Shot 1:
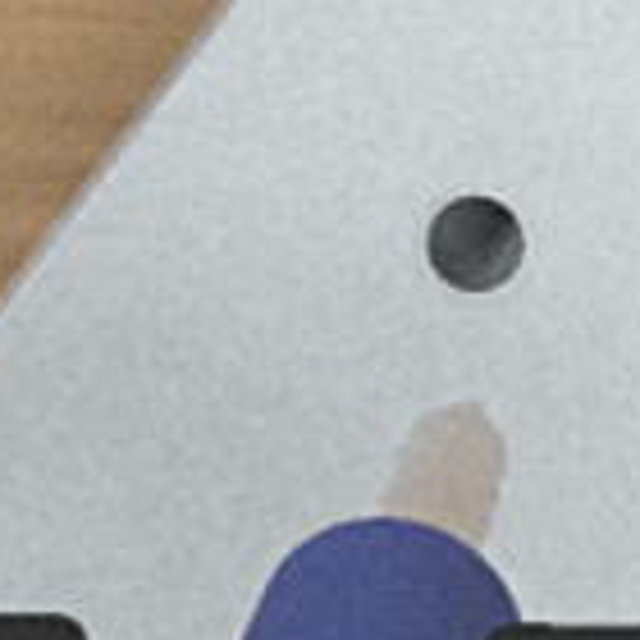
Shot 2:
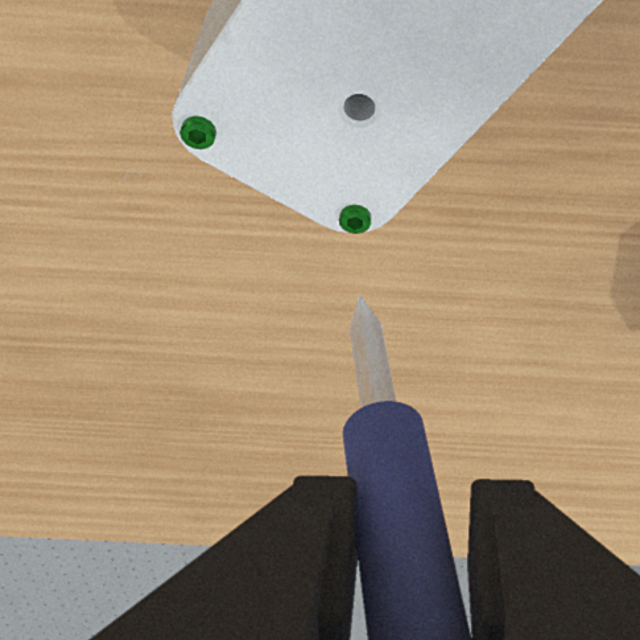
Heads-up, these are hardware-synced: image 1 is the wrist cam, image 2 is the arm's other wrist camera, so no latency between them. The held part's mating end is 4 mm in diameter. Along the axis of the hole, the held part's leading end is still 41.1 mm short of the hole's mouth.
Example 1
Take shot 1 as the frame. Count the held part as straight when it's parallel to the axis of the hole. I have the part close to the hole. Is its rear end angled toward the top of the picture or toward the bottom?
Bottom
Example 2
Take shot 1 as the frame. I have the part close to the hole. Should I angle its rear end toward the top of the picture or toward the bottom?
Top
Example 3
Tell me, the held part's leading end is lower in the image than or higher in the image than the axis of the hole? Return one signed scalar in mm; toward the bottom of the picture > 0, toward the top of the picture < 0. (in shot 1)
0.0
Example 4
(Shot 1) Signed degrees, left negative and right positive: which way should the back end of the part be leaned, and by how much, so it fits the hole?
+9°
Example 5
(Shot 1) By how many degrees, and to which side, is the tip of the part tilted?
9° to the right
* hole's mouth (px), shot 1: [476, 246]
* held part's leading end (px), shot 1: [472, 404]
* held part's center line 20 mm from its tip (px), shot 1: [403, 609]
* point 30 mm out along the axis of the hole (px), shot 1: [514, 351]
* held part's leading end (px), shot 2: [360, 298]
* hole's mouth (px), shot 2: [359, 110]
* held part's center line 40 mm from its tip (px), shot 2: [406, 565]
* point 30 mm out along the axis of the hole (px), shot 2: [347, 238]
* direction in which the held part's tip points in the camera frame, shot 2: [-0.14, -0.60, 0.79]
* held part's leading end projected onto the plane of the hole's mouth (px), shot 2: [373, 110]
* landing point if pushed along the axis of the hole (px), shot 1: [431, 246]
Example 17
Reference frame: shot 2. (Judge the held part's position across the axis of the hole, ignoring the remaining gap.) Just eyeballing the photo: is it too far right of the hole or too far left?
It's too far right.
